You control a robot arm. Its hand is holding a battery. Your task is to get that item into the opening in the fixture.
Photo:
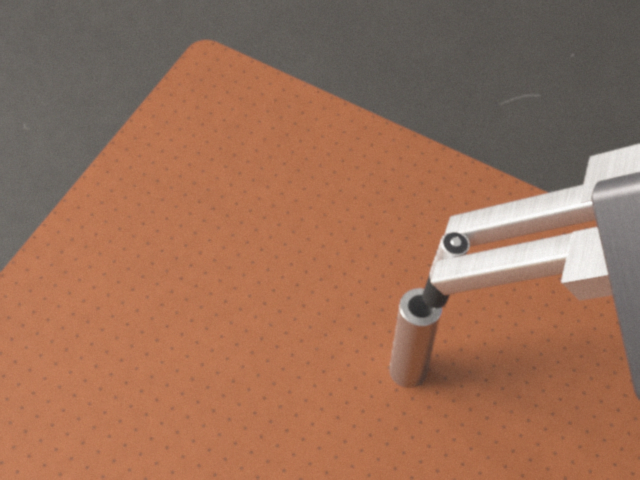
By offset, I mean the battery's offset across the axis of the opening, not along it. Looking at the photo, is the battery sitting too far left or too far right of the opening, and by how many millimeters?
Too far right, 5 mm
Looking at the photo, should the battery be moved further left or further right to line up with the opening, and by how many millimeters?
Further left, 5 mm
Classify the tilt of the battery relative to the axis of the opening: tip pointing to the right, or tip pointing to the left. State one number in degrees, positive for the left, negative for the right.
4
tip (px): x=434, y=297
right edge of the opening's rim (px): x=434, y=309
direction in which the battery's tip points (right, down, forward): [-0.09, 0.51, 0.86]
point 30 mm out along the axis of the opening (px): x=428, y=269
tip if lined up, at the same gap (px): x=422, y=297
